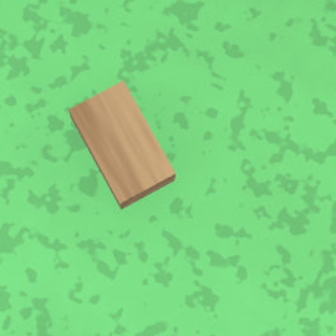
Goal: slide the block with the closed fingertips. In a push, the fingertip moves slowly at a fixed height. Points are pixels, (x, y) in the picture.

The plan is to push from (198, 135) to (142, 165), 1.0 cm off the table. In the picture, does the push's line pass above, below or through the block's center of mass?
Below it

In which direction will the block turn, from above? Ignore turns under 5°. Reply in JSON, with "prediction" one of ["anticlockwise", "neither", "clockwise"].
{"prediction": "clockwise"}
